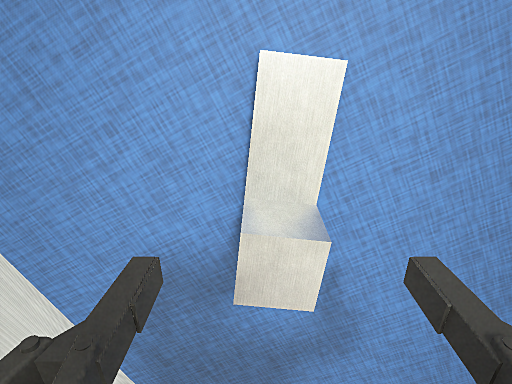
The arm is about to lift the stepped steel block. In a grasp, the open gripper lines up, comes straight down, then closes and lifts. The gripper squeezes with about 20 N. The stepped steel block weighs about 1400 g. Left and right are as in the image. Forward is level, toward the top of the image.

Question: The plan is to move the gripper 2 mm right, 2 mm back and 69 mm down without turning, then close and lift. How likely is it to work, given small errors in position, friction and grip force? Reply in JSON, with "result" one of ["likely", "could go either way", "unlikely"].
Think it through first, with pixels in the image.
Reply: Open fingertips: (198, 202) and (358, 202)
Their height above the table: 13 mm
Way in: clear.
The fingers overlap it by 44 mm from their tips.
Width at the pads: 47 mm
Once gripped, the pads press on it about 5° from head-on.
Weight: about 1400 g
Center of mass: (280, 210), 2 mm horizontally from the middle of where it's gripped
The pads can hold that.
Answer: {"result": "likely"}

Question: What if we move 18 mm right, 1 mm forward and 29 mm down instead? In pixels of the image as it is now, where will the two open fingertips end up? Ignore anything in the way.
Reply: (214, 231) and (416, 231)

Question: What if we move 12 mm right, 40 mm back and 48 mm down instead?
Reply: (212, 271) and (375, 271)
